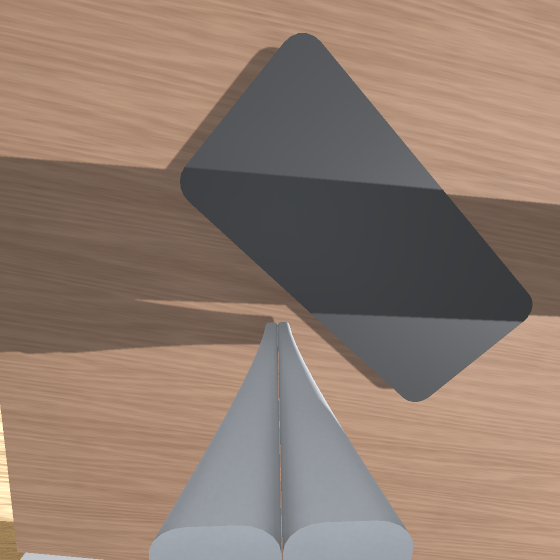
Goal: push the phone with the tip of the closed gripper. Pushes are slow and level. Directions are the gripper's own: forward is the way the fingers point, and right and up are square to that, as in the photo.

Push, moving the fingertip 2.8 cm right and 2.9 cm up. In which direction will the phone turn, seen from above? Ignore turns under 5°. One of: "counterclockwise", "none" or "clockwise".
none

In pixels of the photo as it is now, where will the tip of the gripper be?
[337, 276]

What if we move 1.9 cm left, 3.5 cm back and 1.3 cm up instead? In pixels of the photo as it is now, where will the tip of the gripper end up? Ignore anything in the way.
[220, 349]

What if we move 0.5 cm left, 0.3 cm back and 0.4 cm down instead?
[267, 347]
